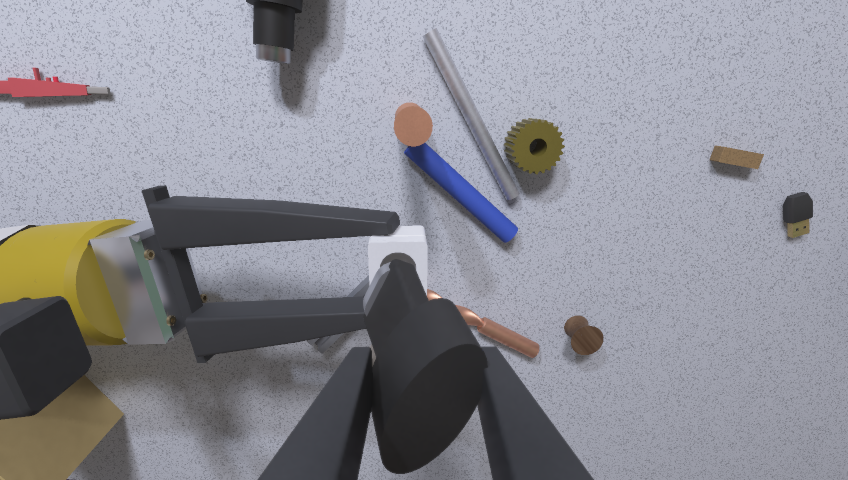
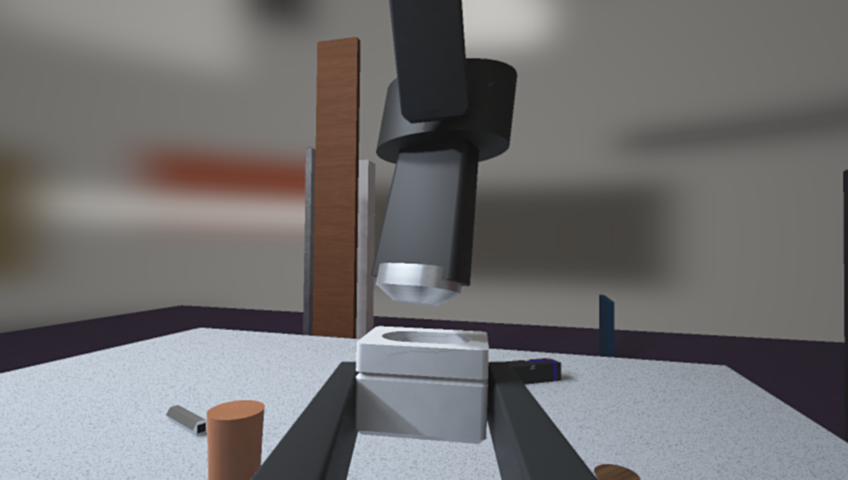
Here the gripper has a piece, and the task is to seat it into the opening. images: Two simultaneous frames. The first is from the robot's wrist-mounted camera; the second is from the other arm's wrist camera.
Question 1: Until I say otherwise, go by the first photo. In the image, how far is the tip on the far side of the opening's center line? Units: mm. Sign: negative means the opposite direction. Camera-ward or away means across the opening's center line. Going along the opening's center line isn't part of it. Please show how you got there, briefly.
The first photo: tip at (385, 285), opening at (398, 280)
The second photo: tip at (415, 303), opening at (426, 337)
Let g be the gap along the axis, d the offset away from the first photo's camera, and s the offset to the right in the first photo
s ≈ -4.9 mm
In the first photo it looks 1.7 mm out along the axis: 0.41 g + 0.91 d + 0.03 s = 1.7
In the second photo it looks 8.8 mm out along the axis: 0.98 g - 0.04 d + 0.2 s = 8.8
Solving: g = 9.9 mm, d = -2.4 mm
=> -2.4

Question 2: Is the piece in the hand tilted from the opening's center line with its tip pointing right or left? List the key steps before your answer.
Tip at (385, 285)
50 mm back along its center line: (417, 370)
If it were straight, that would be at (379, 360)
The difference has a component of 39.2 px right
At about 3.52 px/mm, that's 39.2 / 3.52 = 11.1 mm
Its back end leans asin(11.1 / 50) = 13° that way, so its tip points left
=> Left

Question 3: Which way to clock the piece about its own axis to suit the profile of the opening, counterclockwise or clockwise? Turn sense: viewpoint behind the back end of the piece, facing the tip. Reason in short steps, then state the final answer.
Across its tip, its midline runs from (377, 282) to (394, 287)
Matched to the opening, that would run from (376, 286) to (395, 284)
So it's rolled about 27° clockwise
=> Counterclockwise

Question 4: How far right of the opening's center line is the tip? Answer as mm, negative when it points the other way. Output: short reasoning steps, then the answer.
Tip at (385, 285), opening at (398, 280)
Gap along the axis ≈ 9.9 mm
Pushed straight in, it lands at (386, 275)
Its miss has a component of 12.0 px left
Scale that way ≈ 2.43 px/mm
Offset = 12.0 / 2.43 = 4.9 mm
=> -4.9

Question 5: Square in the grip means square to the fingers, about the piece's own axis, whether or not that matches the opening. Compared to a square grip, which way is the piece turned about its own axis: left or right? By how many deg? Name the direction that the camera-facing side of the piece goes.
Right, 28°

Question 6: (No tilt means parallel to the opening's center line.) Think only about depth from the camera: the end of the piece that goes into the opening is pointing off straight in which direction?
Toward the camera
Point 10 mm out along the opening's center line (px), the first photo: (398, 291)
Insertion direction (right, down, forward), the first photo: [-0.05, -0.32, 0.95]
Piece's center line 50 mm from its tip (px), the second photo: (440, 134)
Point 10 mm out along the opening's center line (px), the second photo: (427, 301)
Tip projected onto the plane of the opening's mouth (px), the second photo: (414, 340)

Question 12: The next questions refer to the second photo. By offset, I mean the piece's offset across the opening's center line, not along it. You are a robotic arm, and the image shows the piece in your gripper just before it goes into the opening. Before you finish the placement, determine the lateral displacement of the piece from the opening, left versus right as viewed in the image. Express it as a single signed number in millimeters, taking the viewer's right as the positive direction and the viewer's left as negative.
-3.3 mm

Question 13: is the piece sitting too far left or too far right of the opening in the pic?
too far left
